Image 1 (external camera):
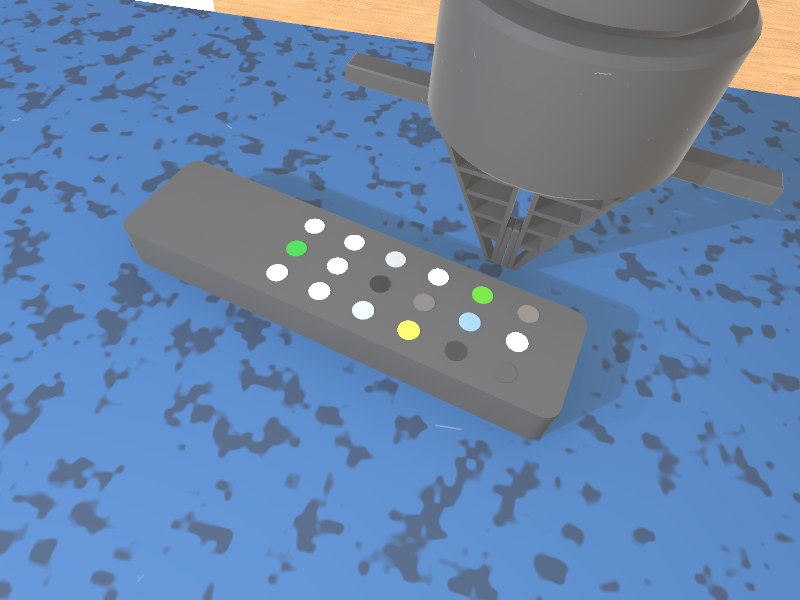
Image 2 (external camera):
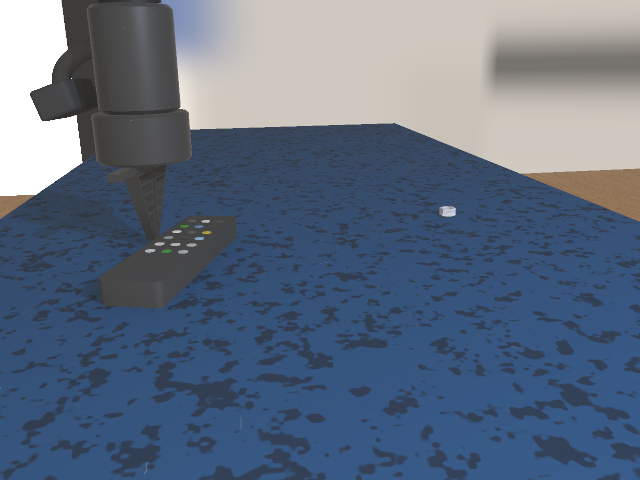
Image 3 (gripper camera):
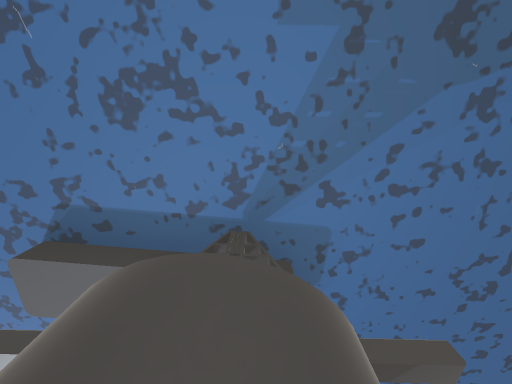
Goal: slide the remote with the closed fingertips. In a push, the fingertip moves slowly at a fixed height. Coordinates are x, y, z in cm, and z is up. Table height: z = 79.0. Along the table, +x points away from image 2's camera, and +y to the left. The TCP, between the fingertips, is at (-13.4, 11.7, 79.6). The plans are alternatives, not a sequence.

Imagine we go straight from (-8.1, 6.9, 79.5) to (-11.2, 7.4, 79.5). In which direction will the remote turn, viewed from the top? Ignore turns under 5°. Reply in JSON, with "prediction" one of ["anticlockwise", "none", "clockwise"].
{"prediction": "none"}

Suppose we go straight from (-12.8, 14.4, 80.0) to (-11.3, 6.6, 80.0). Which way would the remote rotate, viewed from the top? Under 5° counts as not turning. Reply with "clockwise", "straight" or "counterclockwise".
clockwise

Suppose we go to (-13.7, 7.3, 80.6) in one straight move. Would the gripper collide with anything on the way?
Yes.

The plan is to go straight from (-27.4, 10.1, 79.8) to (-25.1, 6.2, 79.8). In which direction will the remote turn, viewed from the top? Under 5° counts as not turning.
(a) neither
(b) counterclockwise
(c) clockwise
b

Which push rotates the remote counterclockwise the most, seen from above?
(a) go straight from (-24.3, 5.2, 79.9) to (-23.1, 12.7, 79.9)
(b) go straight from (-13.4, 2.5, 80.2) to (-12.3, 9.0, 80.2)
(b)

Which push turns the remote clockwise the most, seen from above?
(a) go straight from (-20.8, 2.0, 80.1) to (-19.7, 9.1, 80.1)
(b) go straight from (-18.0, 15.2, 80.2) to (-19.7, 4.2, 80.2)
(a)
